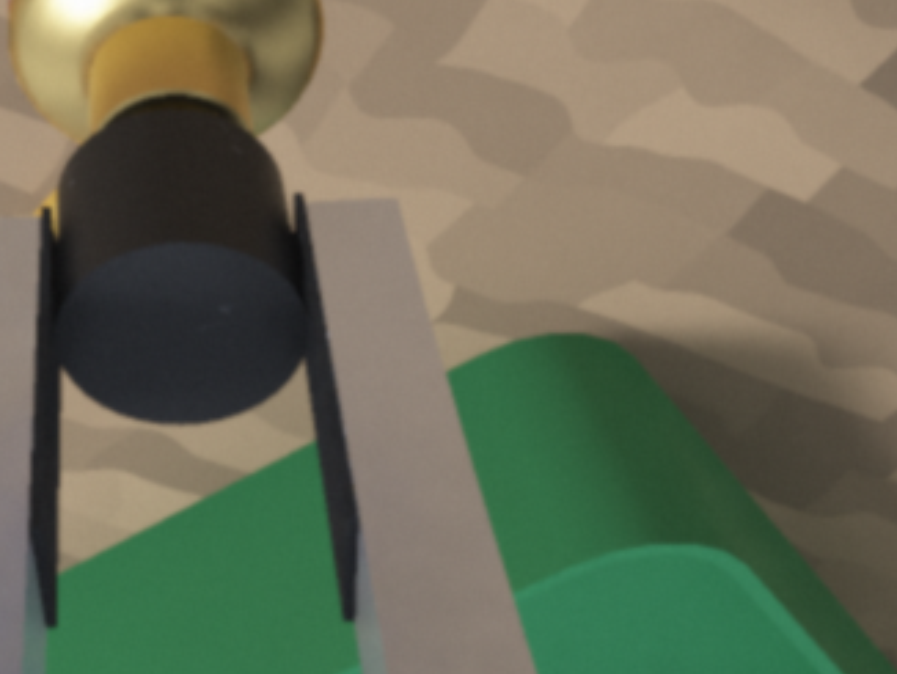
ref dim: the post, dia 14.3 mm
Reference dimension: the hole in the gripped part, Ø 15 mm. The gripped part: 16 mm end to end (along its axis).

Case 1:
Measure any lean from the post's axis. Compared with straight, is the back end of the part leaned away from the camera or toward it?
Toward the camera
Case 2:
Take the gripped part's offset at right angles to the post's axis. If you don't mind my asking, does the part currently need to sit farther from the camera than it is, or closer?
farther
